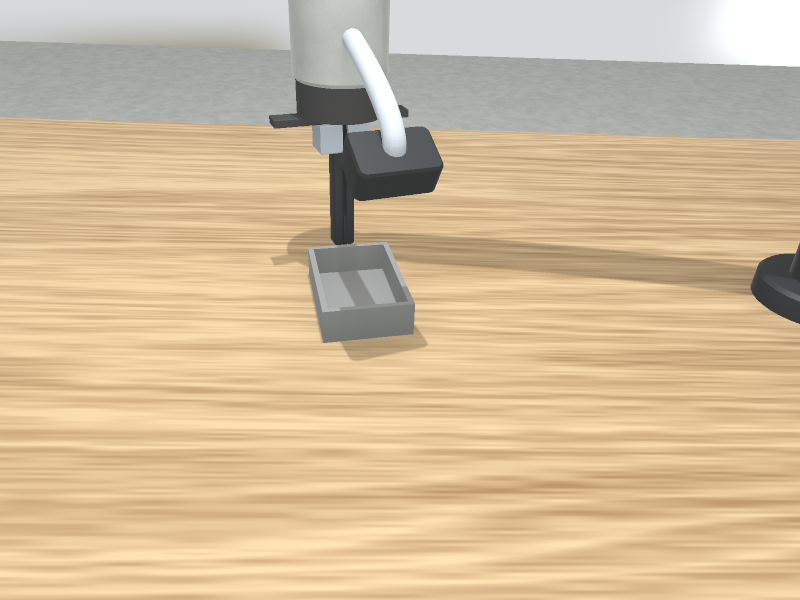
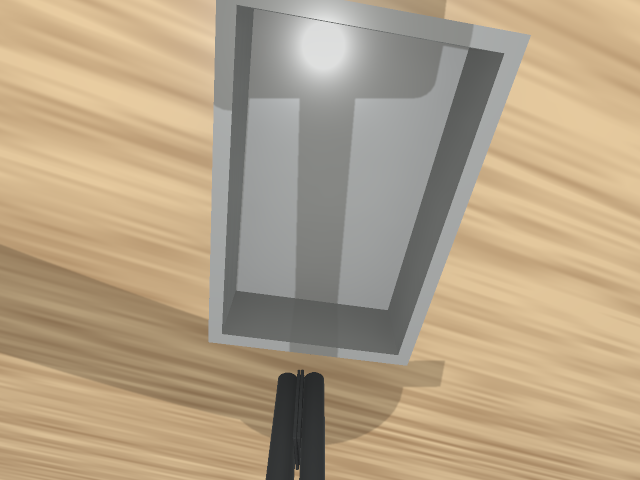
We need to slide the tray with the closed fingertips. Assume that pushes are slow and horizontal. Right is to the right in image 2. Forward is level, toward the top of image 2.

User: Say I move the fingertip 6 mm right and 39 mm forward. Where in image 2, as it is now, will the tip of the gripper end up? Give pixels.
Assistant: (318, 300)

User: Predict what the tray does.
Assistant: It slides along with almost no turn.
